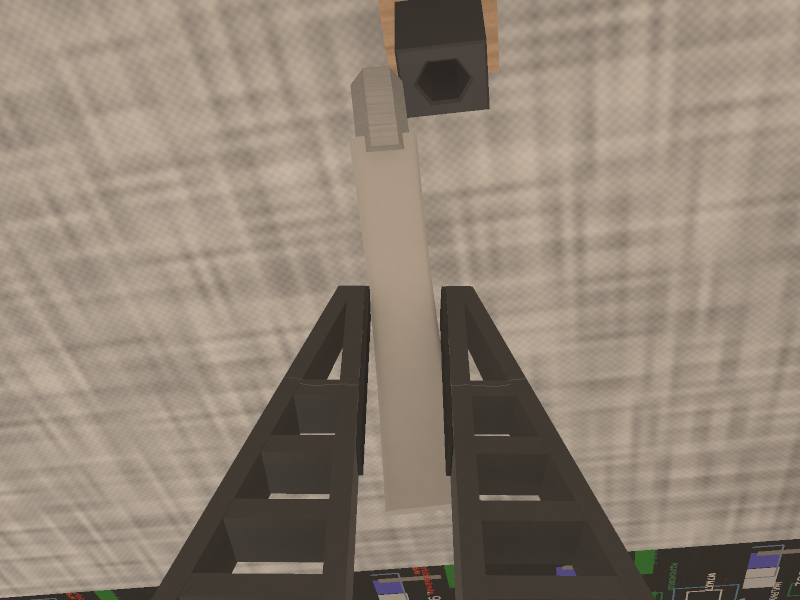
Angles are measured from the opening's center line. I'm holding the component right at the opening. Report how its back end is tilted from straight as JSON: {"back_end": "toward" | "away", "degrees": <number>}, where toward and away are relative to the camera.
{"back_end": "away", "degrees": 17}
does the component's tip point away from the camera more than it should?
no
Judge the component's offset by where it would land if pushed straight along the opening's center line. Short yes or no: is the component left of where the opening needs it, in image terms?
Yes
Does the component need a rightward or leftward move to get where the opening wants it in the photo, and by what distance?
Rightward, 11 mm
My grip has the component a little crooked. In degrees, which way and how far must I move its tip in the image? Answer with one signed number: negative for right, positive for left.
-5°
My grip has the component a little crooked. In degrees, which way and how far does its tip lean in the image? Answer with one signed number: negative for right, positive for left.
5°
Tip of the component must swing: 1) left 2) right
2
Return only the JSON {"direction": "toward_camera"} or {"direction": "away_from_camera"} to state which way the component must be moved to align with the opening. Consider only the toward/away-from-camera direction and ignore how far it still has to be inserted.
{"direction": "away_from_camera"}
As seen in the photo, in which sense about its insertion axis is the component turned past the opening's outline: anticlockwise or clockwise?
clockwise
